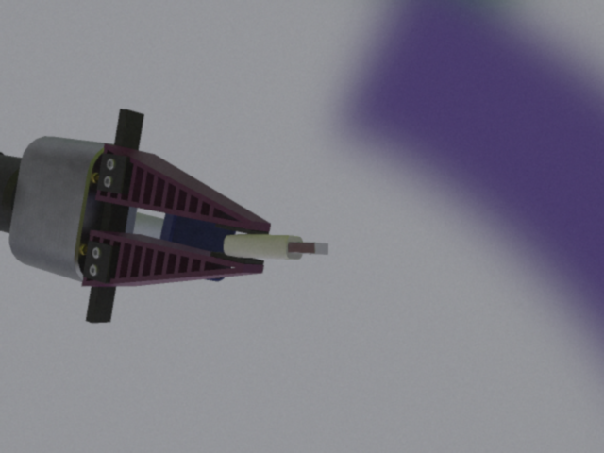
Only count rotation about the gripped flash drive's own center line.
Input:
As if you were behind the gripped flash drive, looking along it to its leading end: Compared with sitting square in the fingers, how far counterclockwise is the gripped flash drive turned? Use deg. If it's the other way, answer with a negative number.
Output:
0
